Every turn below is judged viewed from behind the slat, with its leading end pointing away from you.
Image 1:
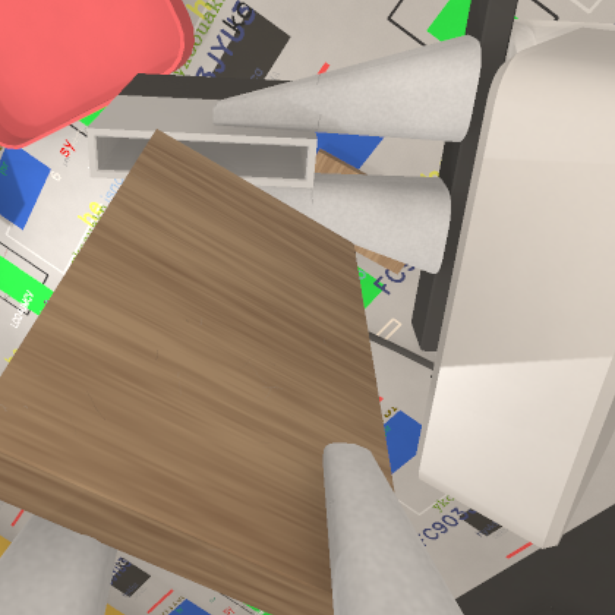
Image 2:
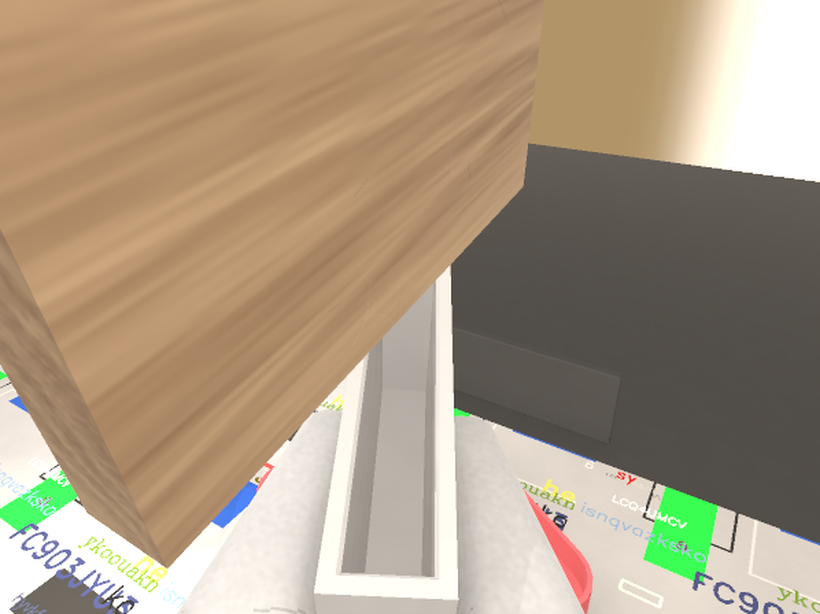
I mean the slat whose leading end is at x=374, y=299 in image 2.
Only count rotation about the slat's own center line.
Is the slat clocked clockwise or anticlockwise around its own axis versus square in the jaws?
Clockwise
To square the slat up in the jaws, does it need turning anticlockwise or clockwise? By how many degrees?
28° anticlockwise
